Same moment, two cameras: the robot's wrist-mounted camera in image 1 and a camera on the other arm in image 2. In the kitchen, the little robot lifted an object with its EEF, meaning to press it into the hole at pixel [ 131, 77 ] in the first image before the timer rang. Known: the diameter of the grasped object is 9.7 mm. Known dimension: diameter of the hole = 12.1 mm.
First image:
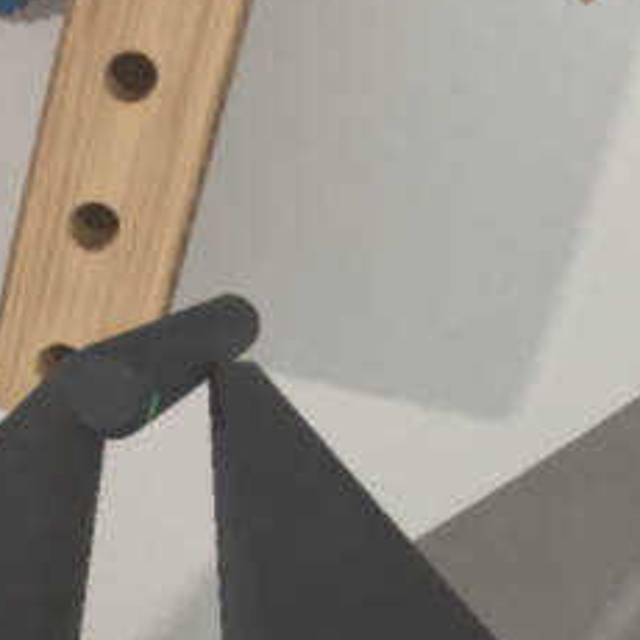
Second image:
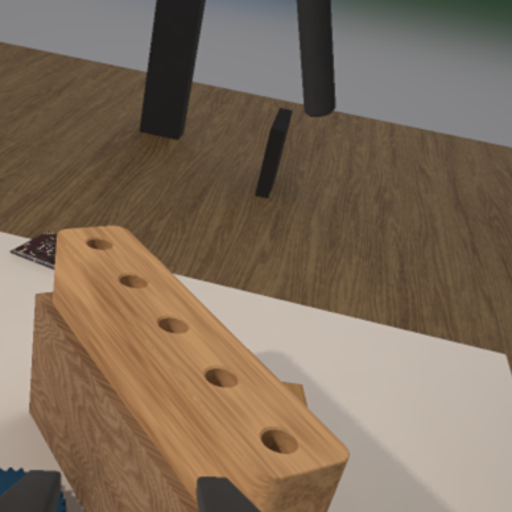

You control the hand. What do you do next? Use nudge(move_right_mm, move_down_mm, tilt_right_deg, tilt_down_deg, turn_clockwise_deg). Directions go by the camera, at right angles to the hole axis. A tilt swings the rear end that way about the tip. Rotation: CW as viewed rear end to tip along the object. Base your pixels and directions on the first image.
nudge(-18.9, -27.5, 12, 14, 0)
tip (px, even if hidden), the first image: (231, 324)
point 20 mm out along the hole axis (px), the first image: (127, 89)
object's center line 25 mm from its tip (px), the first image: (199, 341)
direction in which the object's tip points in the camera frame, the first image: [0.21, -0.01, 0.98]
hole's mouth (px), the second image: (174, 324)
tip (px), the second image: (320, 113)
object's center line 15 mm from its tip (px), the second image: (317, 63)
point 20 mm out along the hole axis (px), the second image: (182, 278)
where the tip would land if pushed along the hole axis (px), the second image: (257, 345)
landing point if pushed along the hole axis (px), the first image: (214, 195)
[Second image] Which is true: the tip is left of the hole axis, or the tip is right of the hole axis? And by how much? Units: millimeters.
33.3 mm right
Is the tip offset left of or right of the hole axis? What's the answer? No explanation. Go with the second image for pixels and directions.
right
